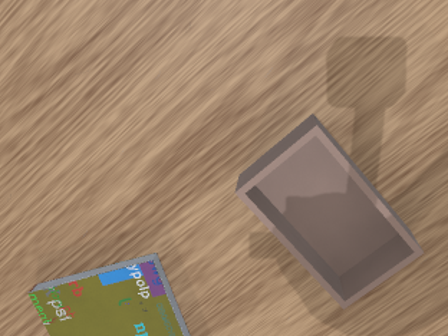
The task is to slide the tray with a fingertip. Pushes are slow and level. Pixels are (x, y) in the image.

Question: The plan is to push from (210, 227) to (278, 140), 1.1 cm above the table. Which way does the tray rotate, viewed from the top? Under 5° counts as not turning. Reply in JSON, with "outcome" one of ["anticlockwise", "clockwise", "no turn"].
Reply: {"outcome": "clockwise"}
